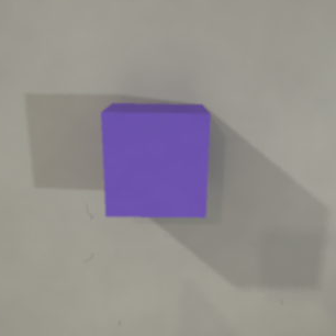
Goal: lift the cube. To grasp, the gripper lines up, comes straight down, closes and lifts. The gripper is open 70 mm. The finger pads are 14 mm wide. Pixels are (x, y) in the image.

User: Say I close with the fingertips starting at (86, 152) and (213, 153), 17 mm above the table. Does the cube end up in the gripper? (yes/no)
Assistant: yes
